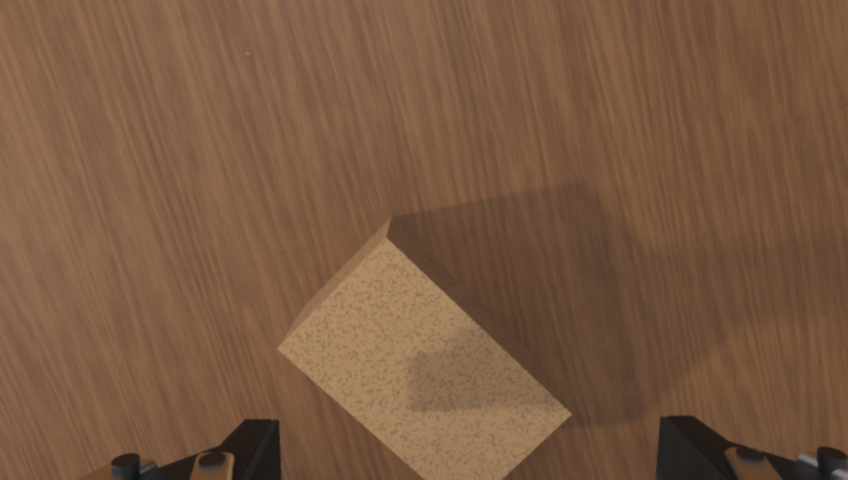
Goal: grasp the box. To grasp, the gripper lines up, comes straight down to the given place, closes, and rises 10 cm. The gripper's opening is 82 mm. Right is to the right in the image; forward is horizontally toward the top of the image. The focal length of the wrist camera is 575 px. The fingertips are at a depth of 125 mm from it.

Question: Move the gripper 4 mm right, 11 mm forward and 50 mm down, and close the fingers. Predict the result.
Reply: A finger hits the box on the way in.
